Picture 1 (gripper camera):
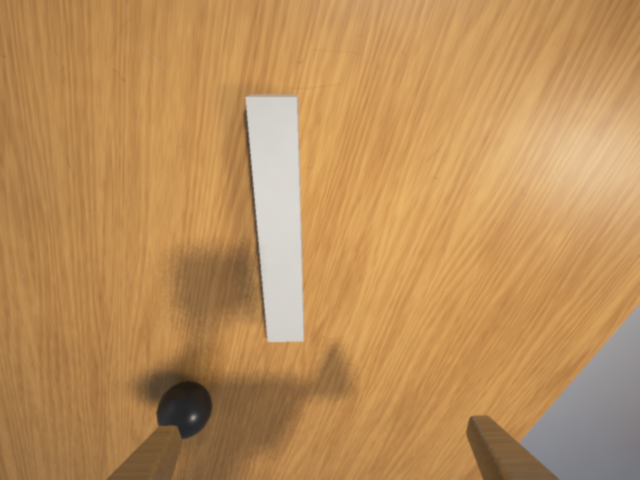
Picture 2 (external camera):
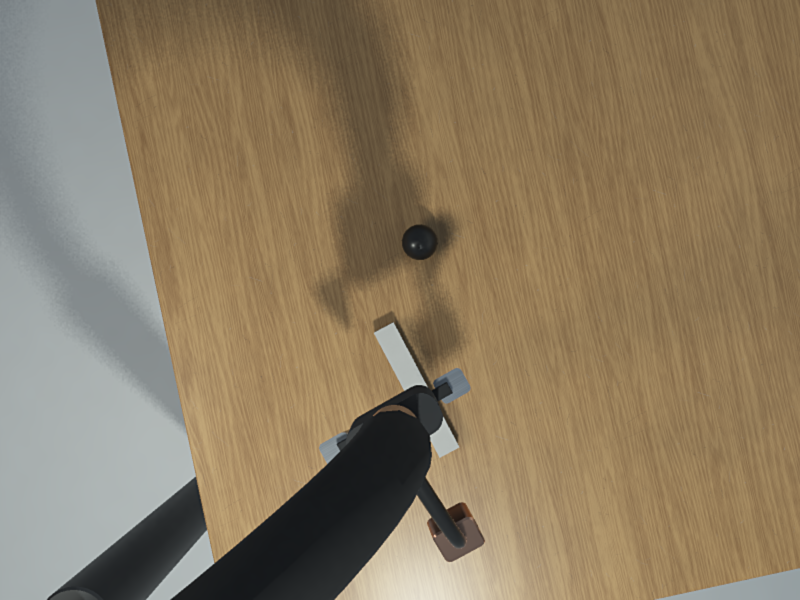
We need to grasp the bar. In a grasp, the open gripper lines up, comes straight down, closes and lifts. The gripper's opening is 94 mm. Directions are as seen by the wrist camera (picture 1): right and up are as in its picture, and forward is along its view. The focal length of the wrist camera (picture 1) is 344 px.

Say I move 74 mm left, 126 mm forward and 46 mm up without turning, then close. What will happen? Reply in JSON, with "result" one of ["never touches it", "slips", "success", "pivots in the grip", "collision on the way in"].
{"result": "collision on the way in"}

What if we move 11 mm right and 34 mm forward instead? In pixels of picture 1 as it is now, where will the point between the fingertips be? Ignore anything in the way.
[347, 385]

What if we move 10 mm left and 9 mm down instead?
[294, 455]

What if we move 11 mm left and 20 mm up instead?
[289, 369]

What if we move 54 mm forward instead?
[322, 367]

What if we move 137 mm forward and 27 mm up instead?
[321, 288]

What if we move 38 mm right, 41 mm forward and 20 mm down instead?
[409, 424]

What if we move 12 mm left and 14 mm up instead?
[286, 387]

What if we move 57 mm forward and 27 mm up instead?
[322, 309]
